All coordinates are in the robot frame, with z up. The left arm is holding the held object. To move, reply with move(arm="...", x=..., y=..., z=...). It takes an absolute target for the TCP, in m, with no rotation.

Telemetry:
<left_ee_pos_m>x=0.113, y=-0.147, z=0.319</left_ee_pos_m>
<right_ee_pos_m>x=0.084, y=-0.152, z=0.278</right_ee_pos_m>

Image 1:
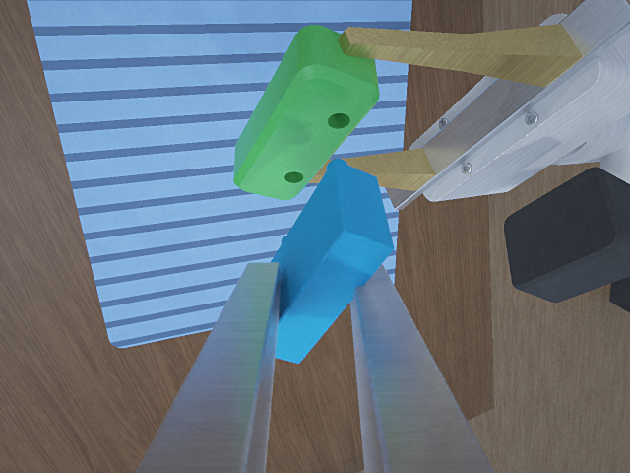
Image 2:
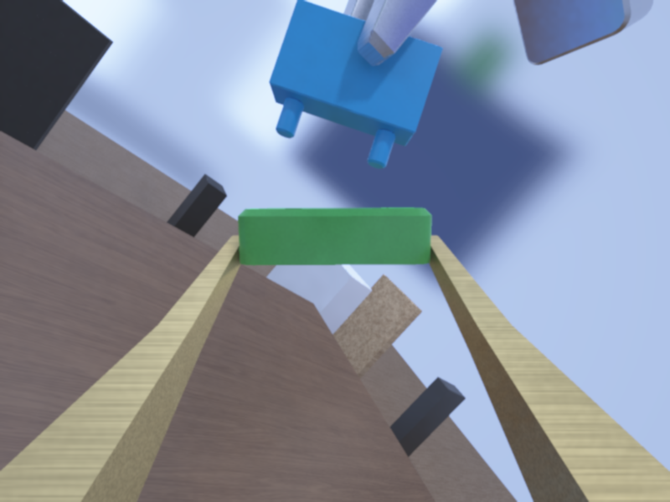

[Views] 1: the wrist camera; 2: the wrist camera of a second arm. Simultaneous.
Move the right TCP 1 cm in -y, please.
move(arm="right", x=0.084, y=-0.162, z=0.278)
